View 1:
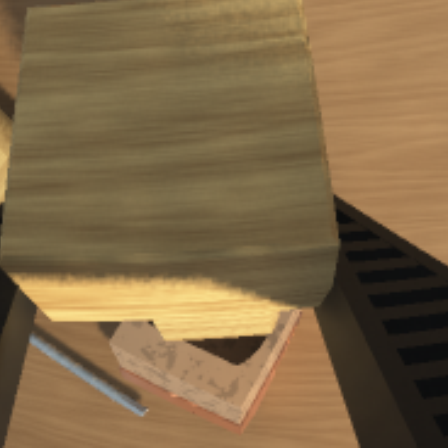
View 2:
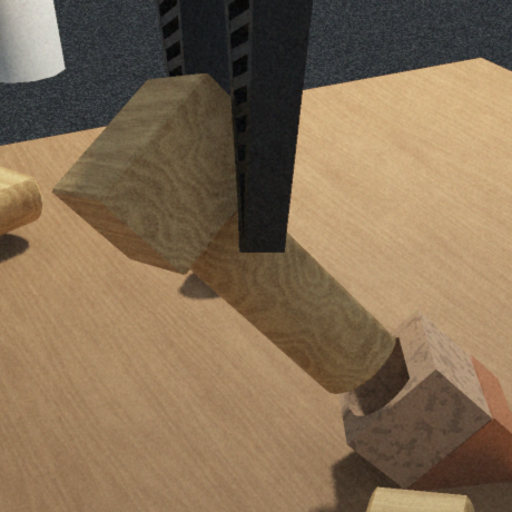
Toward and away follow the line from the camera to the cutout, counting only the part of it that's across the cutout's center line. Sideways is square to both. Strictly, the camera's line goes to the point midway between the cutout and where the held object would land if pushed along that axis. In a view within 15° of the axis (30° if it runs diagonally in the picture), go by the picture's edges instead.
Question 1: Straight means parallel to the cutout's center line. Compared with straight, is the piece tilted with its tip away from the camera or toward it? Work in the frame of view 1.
It's tilted with its tip away from the camera.
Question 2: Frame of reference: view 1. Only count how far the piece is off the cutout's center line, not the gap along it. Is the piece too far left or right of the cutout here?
right
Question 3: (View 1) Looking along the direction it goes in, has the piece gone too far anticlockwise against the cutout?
Yes
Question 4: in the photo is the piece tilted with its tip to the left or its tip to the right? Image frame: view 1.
right
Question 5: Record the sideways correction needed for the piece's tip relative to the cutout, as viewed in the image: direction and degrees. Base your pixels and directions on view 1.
Left, 3.4°
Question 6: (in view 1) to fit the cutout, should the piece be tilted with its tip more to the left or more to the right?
left
